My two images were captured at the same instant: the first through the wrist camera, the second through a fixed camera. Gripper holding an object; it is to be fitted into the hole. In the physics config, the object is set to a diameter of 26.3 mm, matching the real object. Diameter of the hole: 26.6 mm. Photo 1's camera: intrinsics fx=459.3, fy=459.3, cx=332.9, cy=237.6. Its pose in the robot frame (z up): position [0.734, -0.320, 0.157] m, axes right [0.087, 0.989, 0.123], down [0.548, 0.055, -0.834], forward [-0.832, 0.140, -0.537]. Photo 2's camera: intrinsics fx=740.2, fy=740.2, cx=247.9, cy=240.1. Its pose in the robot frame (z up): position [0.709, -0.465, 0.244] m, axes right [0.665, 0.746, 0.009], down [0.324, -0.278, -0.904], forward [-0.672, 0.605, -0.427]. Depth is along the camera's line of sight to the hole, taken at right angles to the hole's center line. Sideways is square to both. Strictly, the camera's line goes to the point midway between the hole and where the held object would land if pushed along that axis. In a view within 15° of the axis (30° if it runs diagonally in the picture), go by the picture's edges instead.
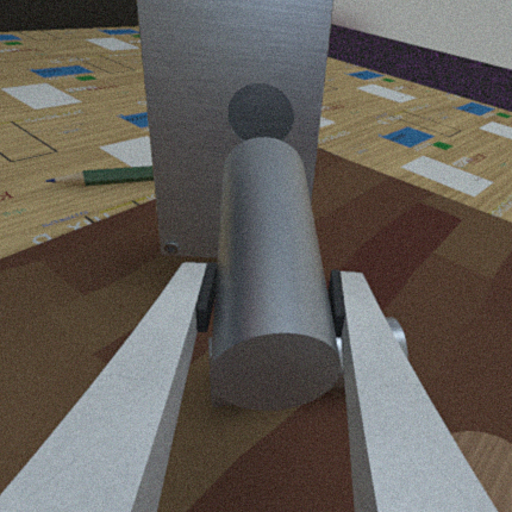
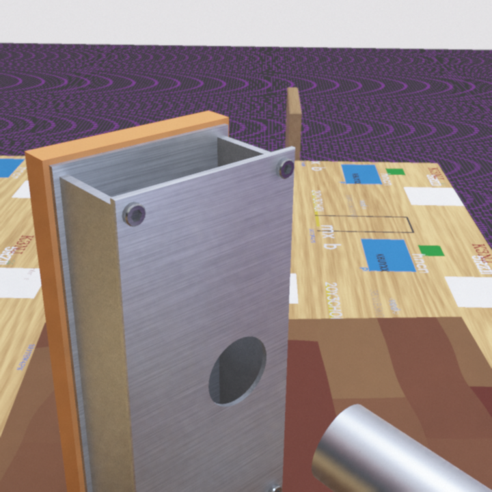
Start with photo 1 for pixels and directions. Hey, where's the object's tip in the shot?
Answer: [264, 173]
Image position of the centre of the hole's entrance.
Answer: [260, 116]
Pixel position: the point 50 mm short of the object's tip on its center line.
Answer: [271, 280]
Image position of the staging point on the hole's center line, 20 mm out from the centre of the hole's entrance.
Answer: [258, 134]
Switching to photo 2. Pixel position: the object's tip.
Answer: [339, 441]
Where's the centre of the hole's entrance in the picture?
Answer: [238, 371]
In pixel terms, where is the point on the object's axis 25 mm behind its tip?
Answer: [406, 488]
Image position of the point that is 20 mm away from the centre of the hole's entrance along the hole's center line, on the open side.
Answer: [278, 398]
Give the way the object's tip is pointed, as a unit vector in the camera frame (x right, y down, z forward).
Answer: [-0.71, -0.39, 0.58]
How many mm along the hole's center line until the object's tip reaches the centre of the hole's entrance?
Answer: 43.9 mm
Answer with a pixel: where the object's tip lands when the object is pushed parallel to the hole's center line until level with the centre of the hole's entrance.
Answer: [245, 377]
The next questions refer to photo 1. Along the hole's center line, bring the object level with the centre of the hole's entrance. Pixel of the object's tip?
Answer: [268, 127]
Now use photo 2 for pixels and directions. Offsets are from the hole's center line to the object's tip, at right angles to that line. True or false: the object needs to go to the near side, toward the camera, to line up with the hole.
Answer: True
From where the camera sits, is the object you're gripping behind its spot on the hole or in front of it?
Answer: Behind
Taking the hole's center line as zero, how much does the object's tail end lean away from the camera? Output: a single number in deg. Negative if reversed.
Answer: 7
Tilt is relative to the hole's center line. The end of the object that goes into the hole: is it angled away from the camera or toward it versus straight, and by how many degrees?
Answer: Toward the camera, 7°
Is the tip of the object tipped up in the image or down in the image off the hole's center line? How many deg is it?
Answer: up, 1°
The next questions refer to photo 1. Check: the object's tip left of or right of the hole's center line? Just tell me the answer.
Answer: right
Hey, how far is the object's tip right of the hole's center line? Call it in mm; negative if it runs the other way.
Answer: 3.5
